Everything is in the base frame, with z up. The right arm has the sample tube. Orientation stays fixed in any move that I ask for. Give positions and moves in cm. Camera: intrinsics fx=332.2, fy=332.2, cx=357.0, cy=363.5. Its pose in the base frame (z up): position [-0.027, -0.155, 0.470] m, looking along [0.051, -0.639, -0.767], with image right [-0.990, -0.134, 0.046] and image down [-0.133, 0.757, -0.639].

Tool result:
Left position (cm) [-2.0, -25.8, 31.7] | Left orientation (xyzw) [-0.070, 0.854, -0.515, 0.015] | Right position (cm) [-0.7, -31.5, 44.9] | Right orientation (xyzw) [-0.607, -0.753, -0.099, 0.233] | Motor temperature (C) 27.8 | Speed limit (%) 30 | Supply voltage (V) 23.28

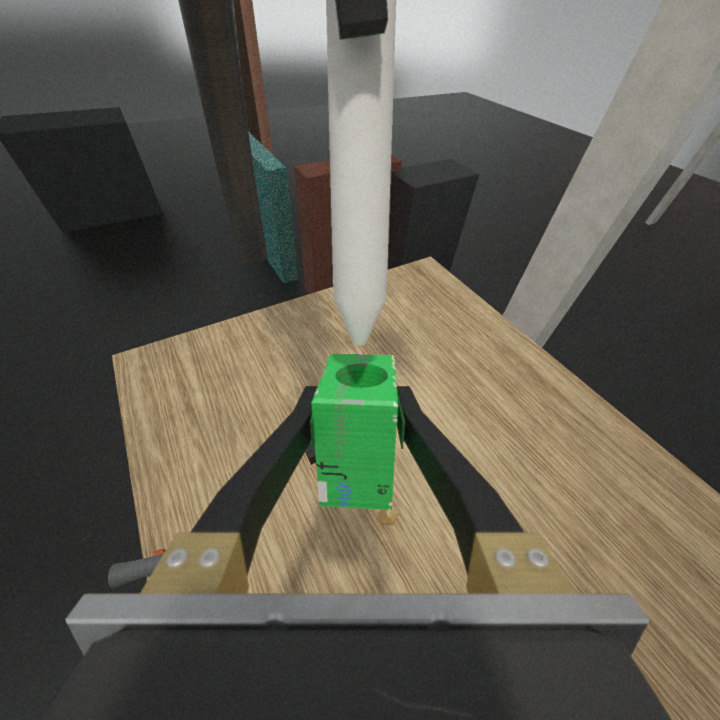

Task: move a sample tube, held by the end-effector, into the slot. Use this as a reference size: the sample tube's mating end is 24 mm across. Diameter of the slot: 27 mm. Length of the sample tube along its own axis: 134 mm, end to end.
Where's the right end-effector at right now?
[-0.7, -31.5, 44.9]
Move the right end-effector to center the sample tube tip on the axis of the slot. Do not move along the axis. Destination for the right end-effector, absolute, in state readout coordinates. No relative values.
[-0.8, -31.7, 44.8]
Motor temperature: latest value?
27.8 C
